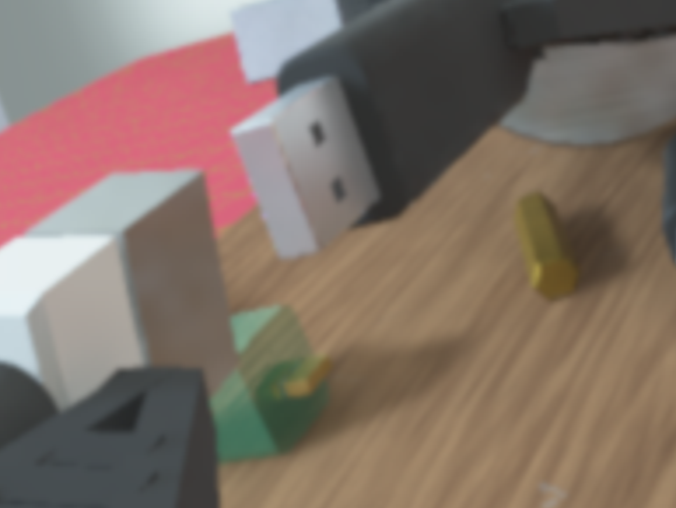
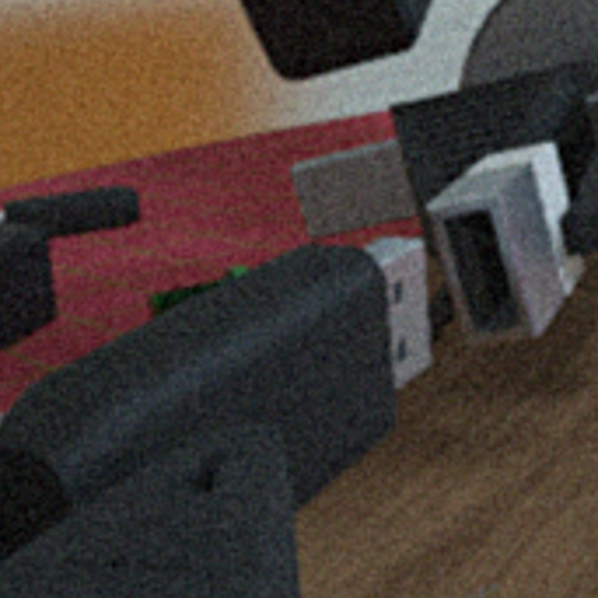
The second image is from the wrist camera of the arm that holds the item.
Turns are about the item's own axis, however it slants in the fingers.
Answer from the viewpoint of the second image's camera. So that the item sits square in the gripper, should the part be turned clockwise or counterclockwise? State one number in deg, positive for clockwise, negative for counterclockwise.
-4
